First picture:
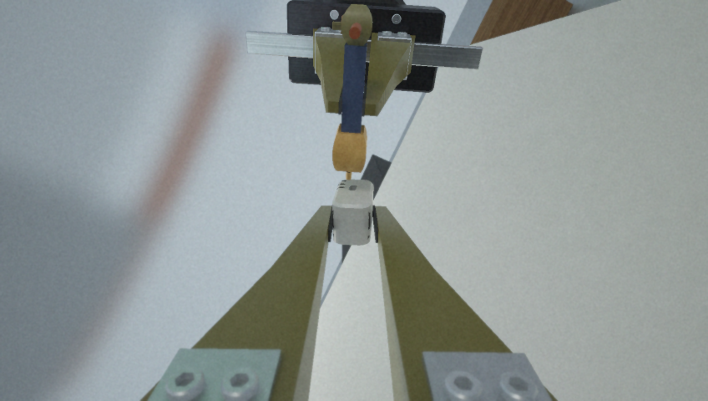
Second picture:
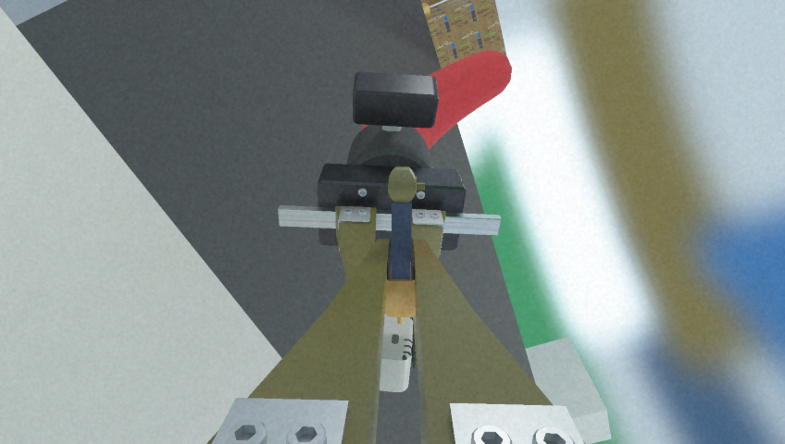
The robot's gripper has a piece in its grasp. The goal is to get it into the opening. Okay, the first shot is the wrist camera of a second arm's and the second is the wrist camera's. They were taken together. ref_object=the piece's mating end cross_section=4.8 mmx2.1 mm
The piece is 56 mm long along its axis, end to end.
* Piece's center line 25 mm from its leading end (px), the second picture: (401, 258)
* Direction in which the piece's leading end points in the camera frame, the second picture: [0.00, 0.95, 0.32]
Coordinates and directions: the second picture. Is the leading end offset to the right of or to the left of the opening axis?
Right
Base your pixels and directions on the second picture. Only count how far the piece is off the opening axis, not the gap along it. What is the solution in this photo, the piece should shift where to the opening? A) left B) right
A
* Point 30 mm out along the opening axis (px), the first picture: (353, 108)
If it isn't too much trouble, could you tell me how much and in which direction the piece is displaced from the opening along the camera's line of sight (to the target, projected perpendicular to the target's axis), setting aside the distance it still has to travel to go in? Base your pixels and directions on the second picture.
3.3 mm away from the camera
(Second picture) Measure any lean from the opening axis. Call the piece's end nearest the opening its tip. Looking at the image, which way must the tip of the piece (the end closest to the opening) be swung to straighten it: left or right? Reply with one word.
left
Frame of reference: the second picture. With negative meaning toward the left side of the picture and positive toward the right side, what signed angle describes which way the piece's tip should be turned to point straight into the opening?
-4°
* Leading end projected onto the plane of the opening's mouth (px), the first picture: (348, 191)
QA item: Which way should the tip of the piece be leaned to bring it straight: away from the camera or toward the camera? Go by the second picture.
The tip should be leaned 6° away from the camera.
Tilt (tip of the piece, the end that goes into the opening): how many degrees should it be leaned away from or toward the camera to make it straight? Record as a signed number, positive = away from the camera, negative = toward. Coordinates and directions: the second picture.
6°
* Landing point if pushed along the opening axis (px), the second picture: (399, 333)
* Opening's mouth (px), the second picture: (395, 338)
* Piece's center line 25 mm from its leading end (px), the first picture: (352, 110)
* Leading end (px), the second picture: (400, 320)
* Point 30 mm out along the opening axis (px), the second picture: (401, 267)
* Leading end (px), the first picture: (348, 177)
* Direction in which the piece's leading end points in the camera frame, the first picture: [-0.06, 0.85, 0.52]
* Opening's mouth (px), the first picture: (352, 187)
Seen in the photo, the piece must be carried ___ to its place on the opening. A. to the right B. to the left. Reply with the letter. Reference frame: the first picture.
A
